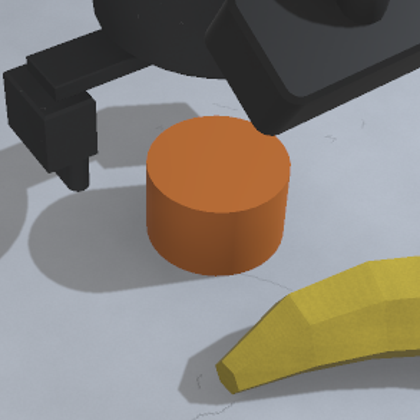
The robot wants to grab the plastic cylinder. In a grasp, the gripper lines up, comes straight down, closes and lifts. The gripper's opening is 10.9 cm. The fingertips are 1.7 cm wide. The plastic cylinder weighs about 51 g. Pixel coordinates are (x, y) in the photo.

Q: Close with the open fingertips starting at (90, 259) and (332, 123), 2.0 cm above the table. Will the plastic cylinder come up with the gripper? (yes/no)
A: yes
